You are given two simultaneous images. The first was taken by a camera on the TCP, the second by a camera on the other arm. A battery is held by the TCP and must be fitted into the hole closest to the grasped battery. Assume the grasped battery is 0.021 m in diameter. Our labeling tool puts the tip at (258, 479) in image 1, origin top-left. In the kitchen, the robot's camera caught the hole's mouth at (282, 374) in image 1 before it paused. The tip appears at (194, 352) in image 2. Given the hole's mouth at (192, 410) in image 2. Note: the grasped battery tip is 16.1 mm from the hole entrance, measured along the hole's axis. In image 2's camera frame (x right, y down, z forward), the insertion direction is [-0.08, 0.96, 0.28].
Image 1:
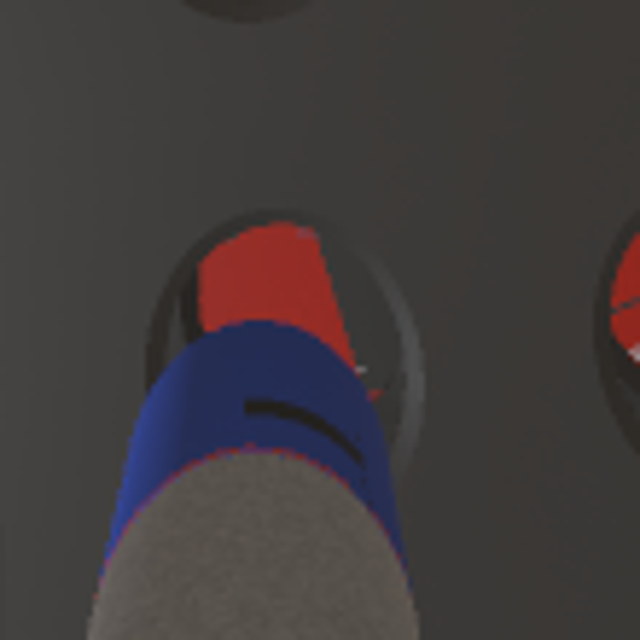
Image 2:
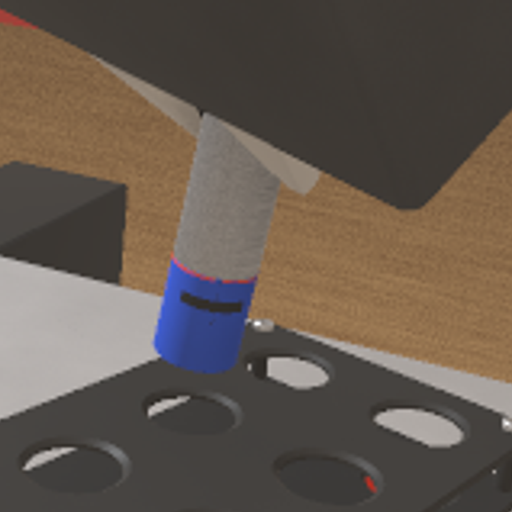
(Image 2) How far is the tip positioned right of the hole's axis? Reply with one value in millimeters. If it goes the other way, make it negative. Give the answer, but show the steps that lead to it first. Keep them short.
Tip at (194, 352), hole at (192, 410)
Gap along the axis ≈ 16.1 mm
Pushed straight in, it lands at (189, 411)
Its miss has a component of 2.9 px left
Scale that way ≈ 4.0 px/mm
Offset = 2.9 / 4.0 = 0.7 mm
Final answer: -0.7
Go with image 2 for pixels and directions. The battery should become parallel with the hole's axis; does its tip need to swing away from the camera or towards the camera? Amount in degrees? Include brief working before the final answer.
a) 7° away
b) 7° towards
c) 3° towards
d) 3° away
If it were straight, the battery would be seen about 66° from end-on
It's seen about 63° from end-on
Its tail end leans 66 - 63 = 3° towards the camera, so its tip points away from the camera
Final answer: c
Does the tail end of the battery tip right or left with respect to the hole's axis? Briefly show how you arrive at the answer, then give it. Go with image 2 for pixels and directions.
Tip at (194, 352)
50 mm back along its center line: (238, 164)
If it were straight, that would be at (213, 156)
The difference has a component of 25.8 px right
At about 4.28 px/mm, that's 25.8 / 4.28 = 6.0 mm
Its tail end leans asin(6.0 / 50) = 7° that way, so its tip points left
Final answer: Right
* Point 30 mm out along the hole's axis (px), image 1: (231, 562)
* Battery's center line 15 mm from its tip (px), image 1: (255, 578)
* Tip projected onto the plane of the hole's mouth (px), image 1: (282, 388)
